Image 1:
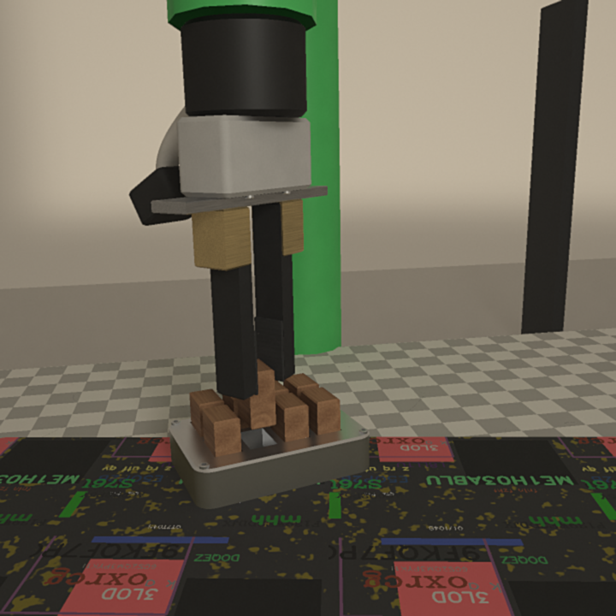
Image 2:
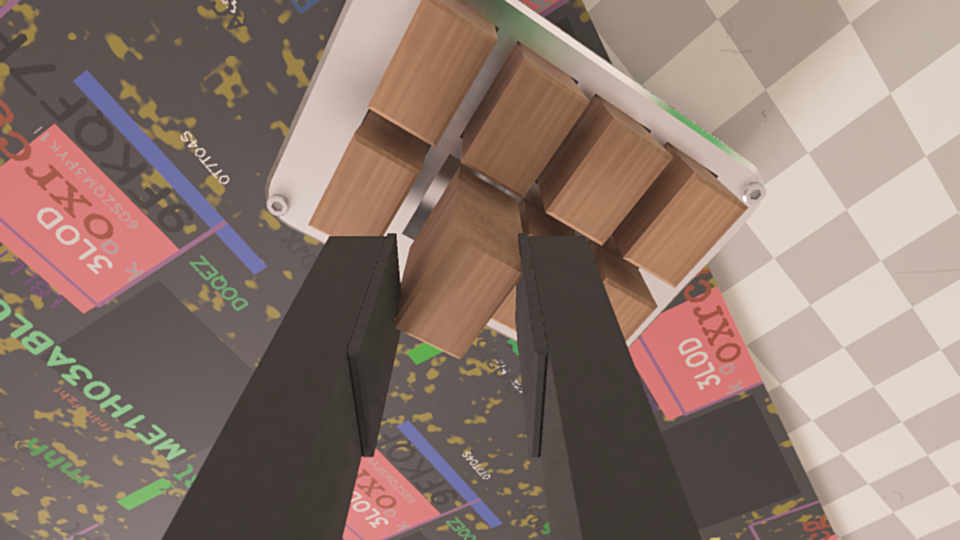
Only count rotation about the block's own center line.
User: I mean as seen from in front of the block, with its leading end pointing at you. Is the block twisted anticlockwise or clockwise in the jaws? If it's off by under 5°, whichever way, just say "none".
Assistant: Anticlockwise
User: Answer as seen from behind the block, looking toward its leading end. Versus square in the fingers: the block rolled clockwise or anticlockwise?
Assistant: Clockwise
